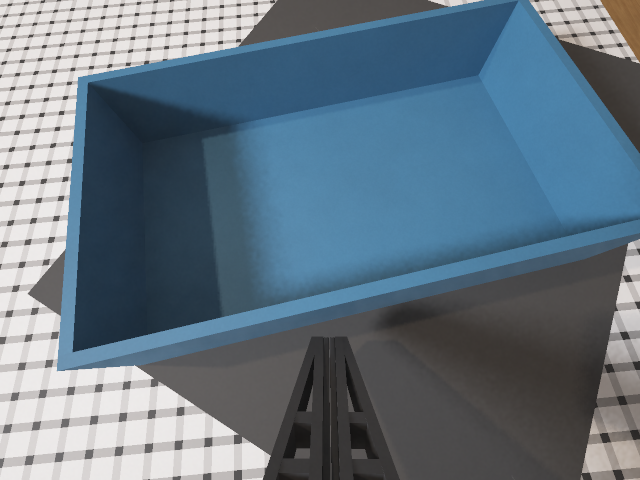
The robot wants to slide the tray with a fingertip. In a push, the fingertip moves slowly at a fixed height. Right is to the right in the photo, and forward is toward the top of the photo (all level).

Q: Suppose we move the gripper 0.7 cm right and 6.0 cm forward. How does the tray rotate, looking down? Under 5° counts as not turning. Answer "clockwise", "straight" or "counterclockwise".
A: straight
